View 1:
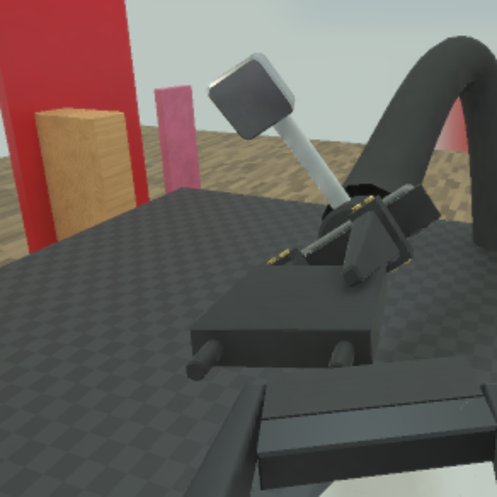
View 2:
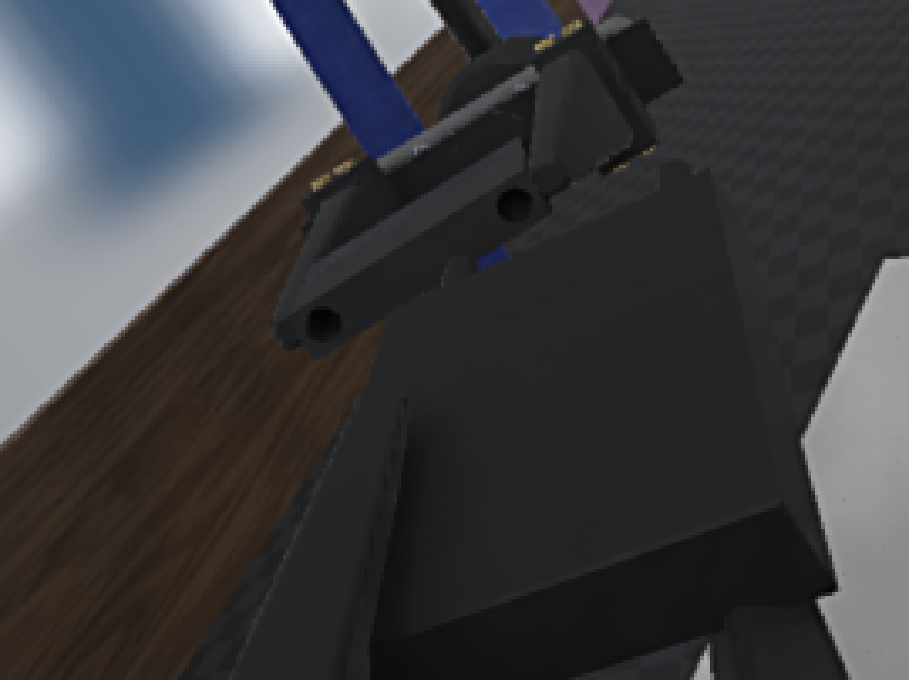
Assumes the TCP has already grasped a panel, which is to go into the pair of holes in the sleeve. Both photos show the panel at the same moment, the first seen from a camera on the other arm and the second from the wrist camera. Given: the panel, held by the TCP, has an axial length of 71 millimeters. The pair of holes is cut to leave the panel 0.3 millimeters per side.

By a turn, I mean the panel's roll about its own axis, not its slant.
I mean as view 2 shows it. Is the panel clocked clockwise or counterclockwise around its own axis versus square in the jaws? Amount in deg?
counterclockwise, 30 degrees
